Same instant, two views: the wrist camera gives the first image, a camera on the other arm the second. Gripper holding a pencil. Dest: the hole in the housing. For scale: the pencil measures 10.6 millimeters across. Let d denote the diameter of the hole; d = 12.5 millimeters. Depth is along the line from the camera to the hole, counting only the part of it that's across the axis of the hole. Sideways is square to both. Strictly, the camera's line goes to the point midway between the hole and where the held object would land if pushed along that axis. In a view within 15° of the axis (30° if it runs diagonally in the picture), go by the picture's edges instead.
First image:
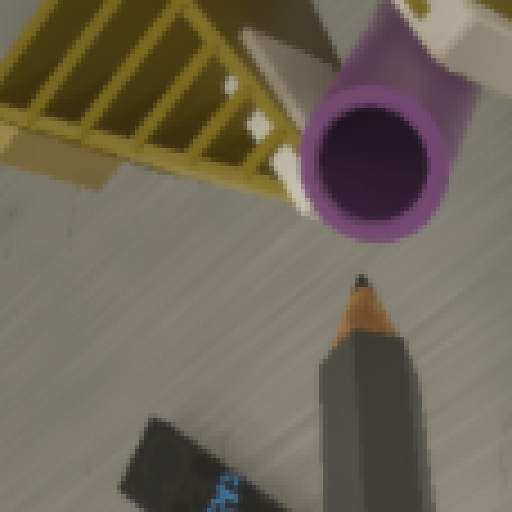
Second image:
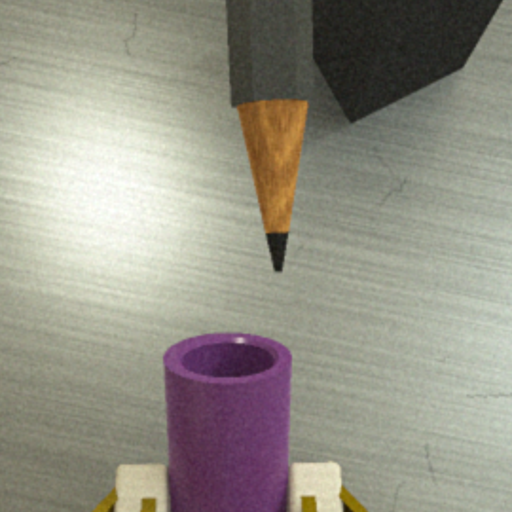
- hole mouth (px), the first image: [373, 166]
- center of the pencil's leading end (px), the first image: [361, 279]
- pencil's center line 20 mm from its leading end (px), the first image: [368, 368]
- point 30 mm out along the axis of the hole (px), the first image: [329, 258]
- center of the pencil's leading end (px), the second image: [278, 272]
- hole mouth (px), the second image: [227, 356]
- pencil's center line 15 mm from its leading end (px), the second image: [274, 155]
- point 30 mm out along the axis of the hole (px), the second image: [225, 114]
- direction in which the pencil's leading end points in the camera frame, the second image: [0.05, 0.97, 0.25]
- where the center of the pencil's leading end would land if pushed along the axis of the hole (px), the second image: [276, 338]
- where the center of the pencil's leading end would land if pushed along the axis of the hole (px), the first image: [374, 250]
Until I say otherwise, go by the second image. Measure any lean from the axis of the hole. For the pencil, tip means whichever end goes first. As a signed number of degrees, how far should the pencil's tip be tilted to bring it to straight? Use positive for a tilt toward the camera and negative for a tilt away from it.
-12°
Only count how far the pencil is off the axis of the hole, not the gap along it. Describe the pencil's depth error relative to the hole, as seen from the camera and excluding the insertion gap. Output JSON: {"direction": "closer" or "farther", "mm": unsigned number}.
{"direction": "farther", "mm": 6.6}
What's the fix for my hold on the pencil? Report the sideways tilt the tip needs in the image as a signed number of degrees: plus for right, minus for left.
-3°
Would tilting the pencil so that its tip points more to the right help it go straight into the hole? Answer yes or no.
no
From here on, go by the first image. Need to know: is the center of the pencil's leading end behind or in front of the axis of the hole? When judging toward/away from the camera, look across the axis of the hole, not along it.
behind
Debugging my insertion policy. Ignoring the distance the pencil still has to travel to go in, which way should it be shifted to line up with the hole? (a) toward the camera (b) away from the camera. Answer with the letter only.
a
